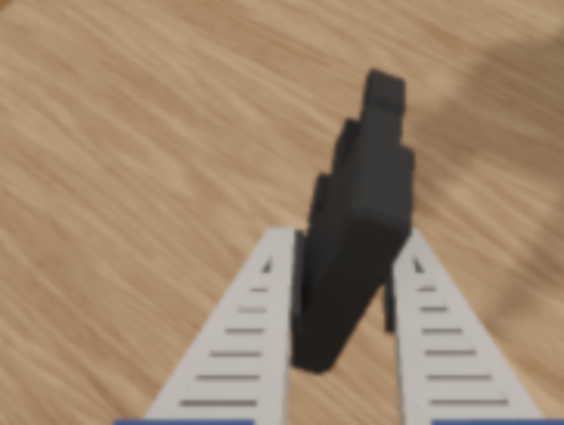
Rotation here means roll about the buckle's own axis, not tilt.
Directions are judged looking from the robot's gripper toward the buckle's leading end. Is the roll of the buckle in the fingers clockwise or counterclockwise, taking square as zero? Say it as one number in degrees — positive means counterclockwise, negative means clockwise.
-21
